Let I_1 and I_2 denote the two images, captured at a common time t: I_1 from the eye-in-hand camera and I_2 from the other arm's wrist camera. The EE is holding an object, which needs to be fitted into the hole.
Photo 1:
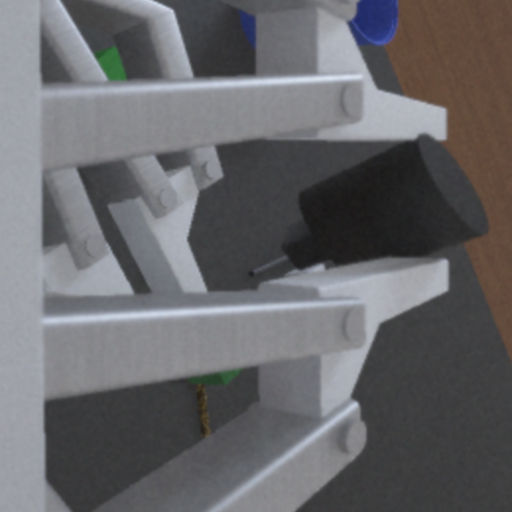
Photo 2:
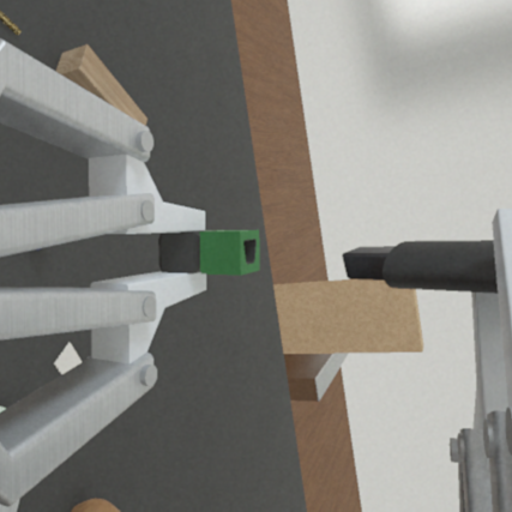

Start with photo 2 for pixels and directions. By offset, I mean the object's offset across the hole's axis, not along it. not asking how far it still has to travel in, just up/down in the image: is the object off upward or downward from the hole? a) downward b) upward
a
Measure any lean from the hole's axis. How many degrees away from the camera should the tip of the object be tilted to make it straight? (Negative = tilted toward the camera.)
-15°
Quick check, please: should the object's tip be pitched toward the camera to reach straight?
Yes
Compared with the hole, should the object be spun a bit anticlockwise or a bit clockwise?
clockwise
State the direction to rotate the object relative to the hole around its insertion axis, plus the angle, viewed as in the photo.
clockwise, 6°
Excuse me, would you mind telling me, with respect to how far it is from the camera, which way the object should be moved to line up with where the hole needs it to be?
Farther from the camera
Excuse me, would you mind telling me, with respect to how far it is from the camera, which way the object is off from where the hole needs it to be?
Too near the camera
